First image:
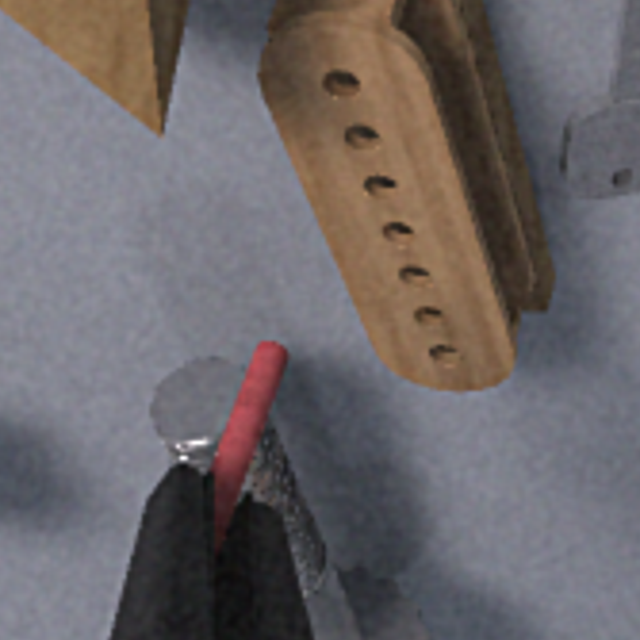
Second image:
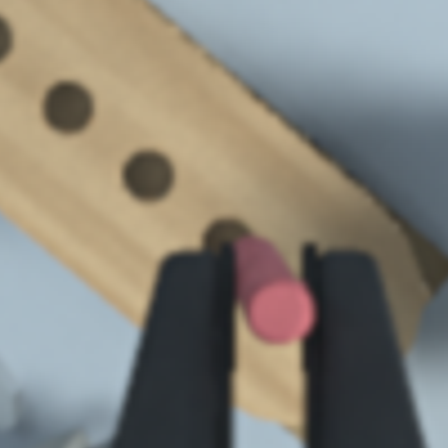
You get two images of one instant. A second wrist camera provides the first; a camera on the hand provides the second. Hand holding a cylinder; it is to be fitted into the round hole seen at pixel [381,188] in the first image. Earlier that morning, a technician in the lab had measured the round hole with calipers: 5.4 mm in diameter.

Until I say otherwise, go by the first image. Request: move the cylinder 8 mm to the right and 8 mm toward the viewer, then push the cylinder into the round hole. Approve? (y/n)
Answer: No. That move goes the wrong way. Swing the cylinder's tail end 2° to the right, pivoting on its tip. Shift the cylinder 8 mm to the right and 8 mm away from the viewer. Then push it straight in.
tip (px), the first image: [274, 349]
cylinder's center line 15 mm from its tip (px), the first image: [240, 439]
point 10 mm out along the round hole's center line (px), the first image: [366, 238]
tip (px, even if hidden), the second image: [253, 262]
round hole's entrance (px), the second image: [147, 175]
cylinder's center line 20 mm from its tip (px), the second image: [263, 283]
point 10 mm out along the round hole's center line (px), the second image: [143, 183]
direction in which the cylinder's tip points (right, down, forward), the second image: [-0.05, -0.08, 1.00]
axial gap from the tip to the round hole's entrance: 39 mm
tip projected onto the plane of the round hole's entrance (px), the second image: [249, 221]
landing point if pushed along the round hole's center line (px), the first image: [341, 138]
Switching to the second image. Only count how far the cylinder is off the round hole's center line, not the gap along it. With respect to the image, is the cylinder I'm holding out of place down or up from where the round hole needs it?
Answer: down
